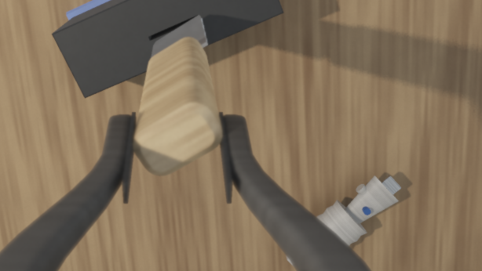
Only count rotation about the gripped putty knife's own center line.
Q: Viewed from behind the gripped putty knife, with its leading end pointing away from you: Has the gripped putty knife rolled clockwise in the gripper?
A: No
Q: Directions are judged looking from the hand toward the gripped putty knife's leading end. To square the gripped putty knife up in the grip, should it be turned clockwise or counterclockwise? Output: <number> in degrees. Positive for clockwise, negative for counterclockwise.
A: 32
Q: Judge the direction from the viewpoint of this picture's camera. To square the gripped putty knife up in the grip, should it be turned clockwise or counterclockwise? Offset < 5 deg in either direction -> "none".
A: Clockwise
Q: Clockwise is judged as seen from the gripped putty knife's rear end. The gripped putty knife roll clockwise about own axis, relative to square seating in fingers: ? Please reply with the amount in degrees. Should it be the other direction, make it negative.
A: -32
